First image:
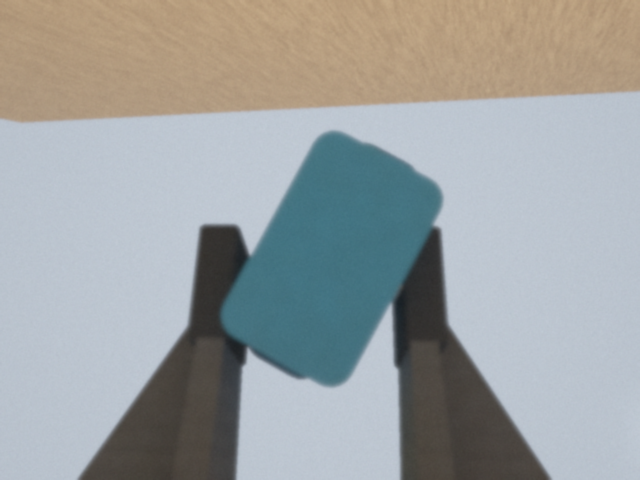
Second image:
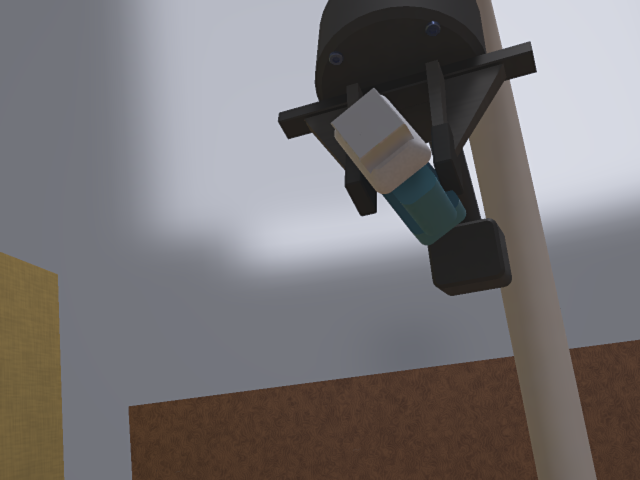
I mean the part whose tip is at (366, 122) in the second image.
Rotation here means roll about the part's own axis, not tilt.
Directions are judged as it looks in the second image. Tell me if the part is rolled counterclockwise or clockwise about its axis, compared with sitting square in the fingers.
Counterclockwise

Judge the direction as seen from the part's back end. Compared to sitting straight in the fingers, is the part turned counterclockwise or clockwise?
Clockwise

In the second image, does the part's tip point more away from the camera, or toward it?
Toward

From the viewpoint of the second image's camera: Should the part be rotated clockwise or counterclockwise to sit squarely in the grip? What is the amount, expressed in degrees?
28° clockwise
